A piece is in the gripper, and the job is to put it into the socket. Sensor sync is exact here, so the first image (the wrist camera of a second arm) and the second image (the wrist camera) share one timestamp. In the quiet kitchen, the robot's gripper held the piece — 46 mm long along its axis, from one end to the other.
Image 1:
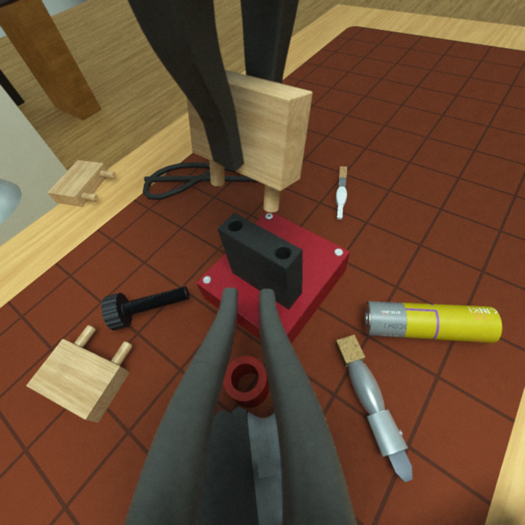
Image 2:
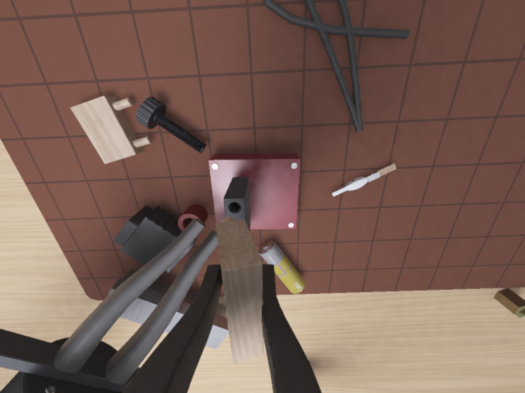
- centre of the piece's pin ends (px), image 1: (243, 195)
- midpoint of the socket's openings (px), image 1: (258, 238)
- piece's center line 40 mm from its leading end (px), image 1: (244, 98)
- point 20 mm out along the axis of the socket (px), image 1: (253, 211)
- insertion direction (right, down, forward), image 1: [0.10, 0.56, 0.82]
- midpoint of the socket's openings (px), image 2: (236, 227)
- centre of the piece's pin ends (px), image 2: (230, 245)
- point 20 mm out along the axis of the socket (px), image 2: (232, 245)
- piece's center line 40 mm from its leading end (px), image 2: (243, 305)
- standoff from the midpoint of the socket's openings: 27 mm
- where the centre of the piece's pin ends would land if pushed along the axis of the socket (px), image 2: (236, 221)
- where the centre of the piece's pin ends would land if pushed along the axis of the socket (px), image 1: (251, 233)
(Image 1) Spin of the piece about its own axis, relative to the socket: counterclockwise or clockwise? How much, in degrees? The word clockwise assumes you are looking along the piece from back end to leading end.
0.0°
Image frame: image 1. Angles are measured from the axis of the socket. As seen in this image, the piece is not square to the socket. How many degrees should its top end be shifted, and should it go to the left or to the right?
10.6 degrees, to the left
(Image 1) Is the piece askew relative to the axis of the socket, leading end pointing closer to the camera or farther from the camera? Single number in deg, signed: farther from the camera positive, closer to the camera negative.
-11.5
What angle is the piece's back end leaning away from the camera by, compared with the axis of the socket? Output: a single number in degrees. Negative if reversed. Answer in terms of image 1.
11.5
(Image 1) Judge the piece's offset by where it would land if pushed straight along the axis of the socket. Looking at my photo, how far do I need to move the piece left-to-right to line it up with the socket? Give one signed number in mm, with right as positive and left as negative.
+3 mm
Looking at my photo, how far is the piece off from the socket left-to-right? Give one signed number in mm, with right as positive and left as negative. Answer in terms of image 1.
-3 mm
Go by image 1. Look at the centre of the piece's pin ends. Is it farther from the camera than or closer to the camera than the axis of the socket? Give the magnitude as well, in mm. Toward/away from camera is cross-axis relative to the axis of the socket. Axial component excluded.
farther, 4 mm
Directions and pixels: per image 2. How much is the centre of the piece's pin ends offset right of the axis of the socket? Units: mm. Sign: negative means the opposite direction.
-1
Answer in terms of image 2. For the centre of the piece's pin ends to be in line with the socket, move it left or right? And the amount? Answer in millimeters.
right, 1 mm
